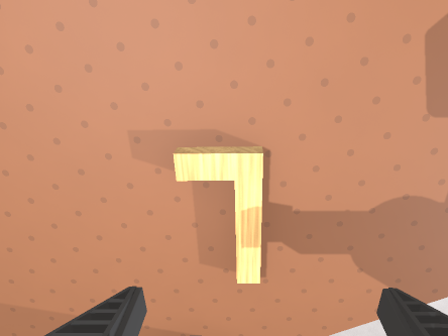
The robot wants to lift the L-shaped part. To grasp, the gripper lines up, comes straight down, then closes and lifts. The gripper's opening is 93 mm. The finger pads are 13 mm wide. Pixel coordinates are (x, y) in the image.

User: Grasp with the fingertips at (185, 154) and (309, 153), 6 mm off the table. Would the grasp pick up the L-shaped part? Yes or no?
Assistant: No
